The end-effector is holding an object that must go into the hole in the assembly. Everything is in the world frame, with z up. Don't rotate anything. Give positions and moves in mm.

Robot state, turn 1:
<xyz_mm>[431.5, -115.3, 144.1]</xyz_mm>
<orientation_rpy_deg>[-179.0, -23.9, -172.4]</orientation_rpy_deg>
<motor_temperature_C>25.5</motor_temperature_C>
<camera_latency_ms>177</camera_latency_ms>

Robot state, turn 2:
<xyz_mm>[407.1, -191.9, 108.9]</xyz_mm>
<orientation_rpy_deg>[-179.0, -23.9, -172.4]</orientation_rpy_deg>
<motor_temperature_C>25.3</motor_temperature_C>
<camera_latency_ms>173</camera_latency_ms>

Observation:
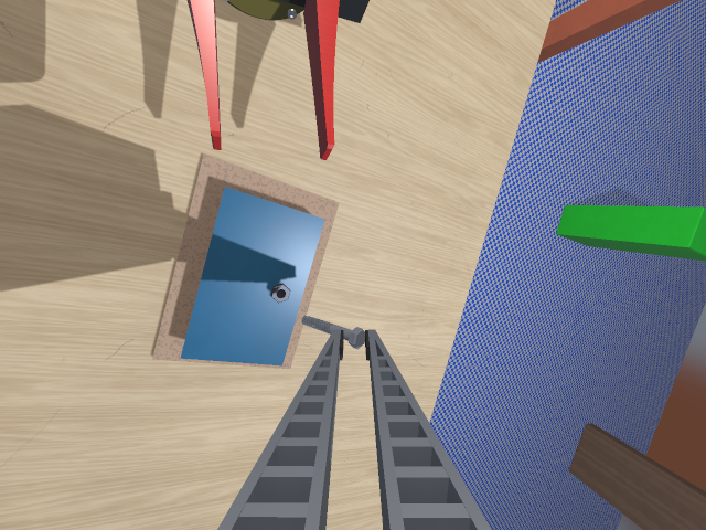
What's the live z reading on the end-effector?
108.9 mm

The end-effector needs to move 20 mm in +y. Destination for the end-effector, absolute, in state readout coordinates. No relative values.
[407.1, -171.9, 108.9]
